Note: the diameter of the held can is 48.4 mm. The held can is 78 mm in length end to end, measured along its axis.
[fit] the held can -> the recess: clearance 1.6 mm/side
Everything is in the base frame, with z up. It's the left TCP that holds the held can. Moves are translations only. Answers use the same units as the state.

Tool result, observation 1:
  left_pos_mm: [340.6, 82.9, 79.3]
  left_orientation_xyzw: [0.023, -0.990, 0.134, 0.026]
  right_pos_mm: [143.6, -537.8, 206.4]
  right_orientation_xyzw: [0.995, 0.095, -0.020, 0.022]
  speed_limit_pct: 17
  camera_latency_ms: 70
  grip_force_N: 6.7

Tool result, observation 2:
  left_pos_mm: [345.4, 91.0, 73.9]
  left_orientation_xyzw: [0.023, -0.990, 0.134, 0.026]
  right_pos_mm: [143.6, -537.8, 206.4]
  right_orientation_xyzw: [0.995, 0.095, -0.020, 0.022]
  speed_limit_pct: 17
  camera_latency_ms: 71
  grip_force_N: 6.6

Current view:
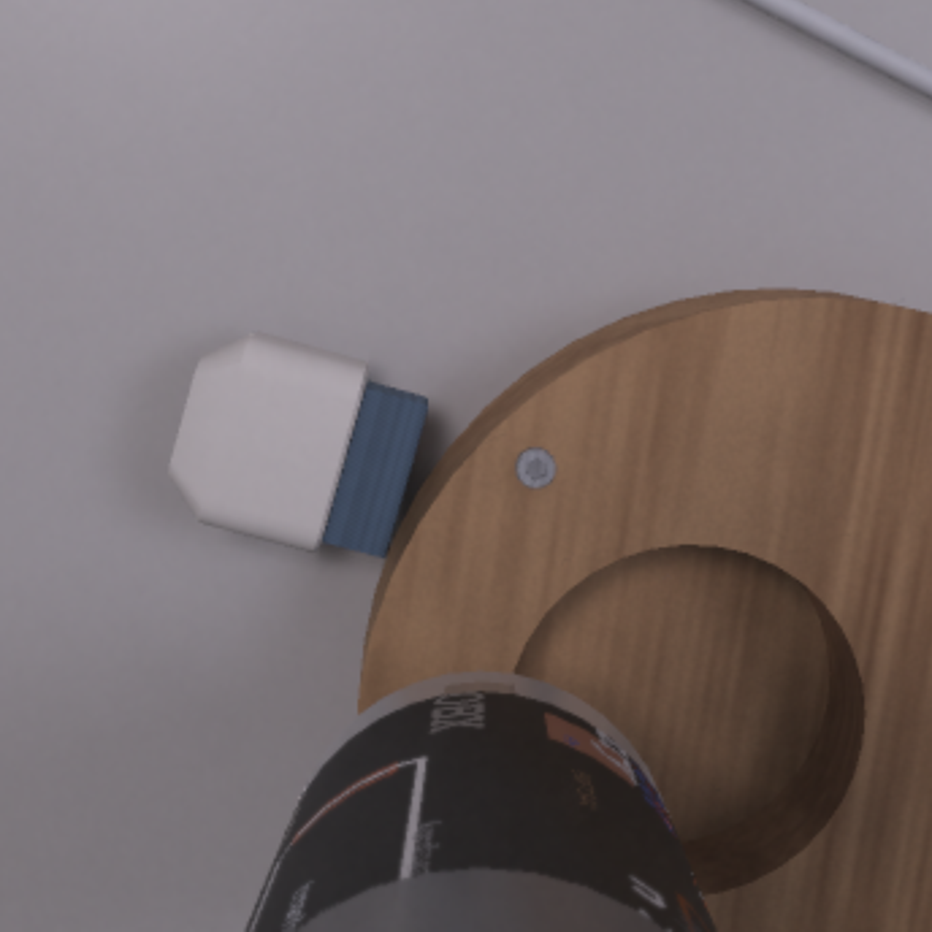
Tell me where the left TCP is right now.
[345.4, 91.0, 73.9]

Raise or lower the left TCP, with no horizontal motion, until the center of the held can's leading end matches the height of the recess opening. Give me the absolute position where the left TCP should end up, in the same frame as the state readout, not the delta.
[345.4, 91.0, 56.1]

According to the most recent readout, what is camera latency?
71 ms

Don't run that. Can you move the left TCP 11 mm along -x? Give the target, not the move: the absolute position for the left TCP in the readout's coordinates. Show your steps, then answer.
Now at [345.4, 91.0, 73.9]
Move by [-11.0, 0.0, 0.0]
x: 345.4 - 11.0 = 334.4
y: 91.0 + 0.0 = 91.0
z: 73.9 + 0.0 = 73.9
=> [334.4, 91.0, 73.9]
